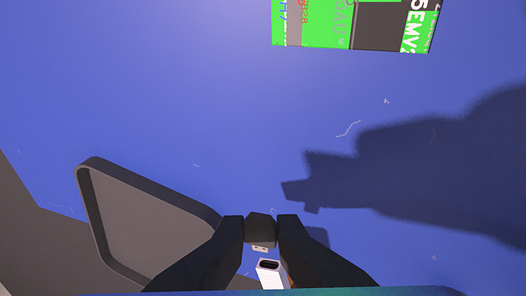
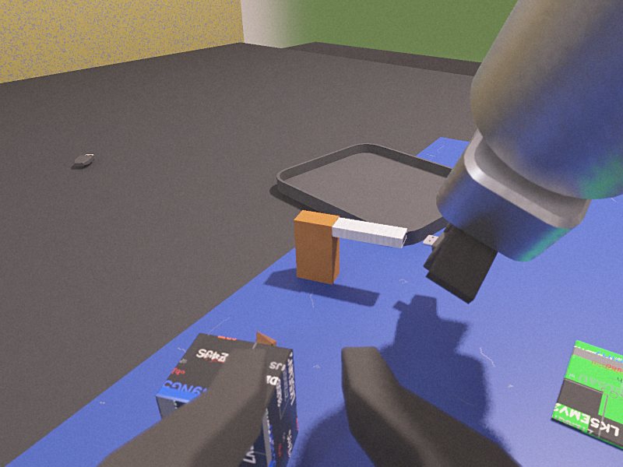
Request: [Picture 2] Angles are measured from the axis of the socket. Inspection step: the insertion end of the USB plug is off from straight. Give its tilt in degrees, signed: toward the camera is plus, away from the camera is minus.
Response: -18°

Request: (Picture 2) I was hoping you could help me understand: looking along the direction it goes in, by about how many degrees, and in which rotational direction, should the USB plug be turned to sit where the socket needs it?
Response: 8° clockwise

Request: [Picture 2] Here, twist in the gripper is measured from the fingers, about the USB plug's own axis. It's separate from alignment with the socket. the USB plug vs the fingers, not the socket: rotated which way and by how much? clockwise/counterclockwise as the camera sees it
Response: clockwise, 13°

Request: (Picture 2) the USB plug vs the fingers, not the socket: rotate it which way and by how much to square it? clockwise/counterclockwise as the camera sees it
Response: counterclockwise, 13°

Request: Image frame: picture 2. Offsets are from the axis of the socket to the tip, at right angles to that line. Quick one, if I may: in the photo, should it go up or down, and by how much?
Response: Down, 1.3 mm

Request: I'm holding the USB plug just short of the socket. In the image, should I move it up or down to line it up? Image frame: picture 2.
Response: down
